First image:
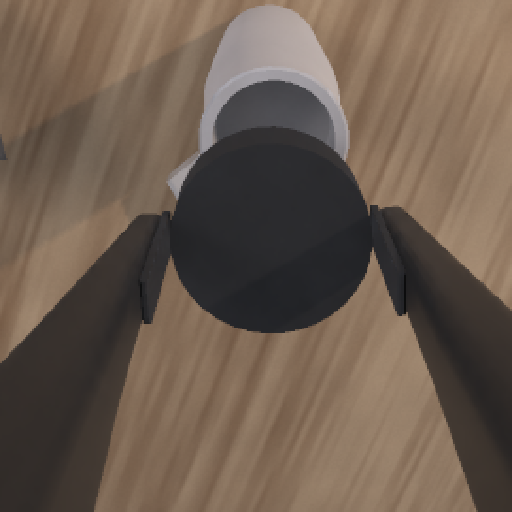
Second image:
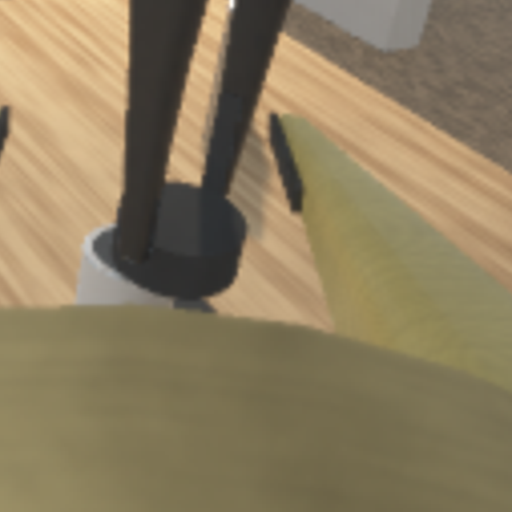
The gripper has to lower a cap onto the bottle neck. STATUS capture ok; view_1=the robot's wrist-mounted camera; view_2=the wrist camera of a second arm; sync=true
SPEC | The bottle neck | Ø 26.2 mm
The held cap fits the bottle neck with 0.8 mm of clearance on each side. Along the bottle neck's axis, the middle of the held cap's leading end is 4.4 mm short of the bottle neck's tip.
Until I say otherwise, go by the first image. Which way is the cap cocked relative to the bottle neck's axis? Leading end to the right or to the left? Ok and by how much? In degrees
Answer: 0°

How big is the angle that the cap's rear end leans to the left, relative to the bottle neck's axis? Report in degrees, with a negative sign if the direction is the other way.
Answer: 0

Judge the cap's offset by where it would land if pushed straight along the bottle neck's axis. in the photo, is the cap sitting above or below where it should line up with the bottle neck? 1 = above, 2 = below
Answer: 2

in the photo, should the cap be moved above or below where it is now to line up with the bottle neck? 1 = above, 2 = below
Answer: 1
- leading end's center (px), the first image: x=270, y=217
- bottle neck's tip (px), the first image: x=273, y=140
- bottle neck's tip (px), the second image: x=133, y=250
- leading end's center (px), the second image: x=173, y=259
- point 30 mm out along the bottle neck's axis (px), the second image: x=149, y=152
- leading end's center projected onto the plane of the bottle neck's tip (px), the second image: x=171, y=273
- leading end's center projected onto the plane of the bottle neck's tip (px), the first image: x=270, y=209

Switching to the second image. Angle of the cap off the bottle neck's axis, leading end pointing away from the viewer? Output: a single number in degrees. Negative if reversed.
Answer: 0

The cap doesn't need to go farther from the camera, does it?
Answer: Yes, it does.
